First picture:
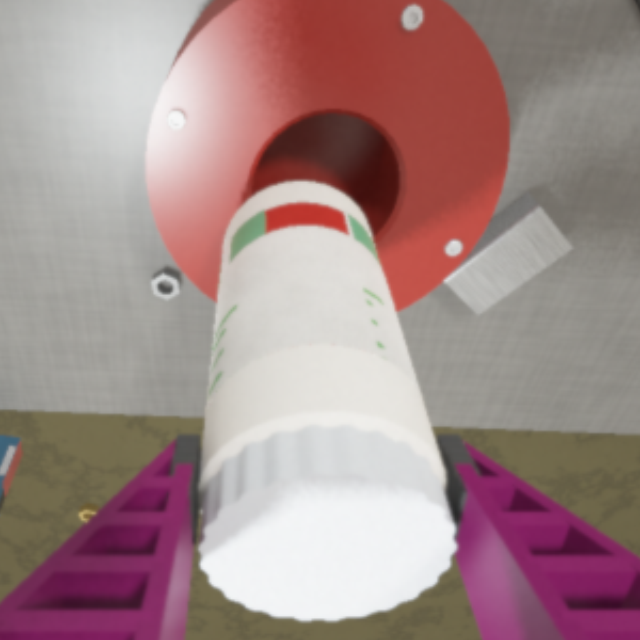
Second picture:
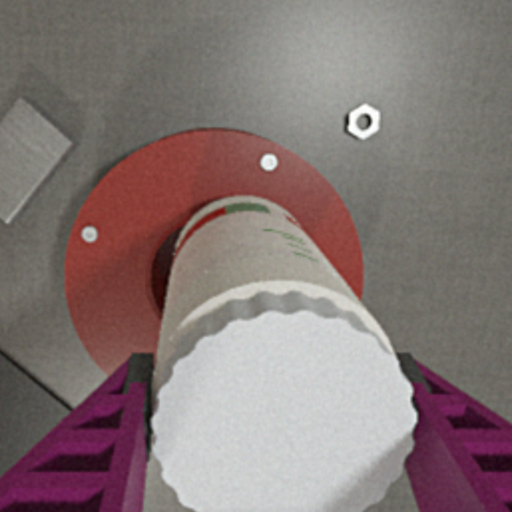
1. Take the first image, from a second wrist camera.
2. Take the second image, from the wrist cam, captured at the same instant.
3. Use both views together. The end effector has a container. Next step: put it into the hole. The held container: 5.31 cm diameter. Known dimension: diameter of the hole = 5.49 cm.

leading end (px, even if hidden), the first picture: [296, 252]
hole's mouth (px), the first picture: [326, 194]
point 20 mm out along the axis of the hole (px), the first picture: [331, 218]
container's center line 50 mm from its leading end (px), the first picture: [304, 332]
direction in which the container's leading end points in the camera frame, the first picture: [0.01, -0.66, 0.75]
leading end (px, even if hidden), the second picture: [241, 262]
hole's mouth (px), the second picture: [212, 281]
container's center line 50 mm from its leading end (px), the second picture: [251, 303]
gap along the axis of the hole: 19.2 mm
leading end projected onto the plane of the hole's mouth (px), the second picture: [238, 251]
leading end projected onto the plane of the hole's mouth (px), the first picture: [294, 227]
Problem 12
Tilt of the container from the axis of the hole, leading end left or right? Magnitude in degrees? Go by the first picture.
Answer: 0°
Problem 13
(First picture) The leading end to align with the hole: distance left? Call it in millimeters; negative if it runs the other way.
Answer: -13.7
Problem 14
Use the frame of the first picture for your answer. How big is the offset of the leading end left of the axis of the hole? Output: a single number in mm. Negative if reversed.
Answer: +13.7
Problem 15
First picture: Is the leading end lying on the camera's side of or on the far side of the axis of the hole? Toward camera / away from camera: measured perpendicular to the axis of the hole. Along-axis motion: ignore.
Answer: far side
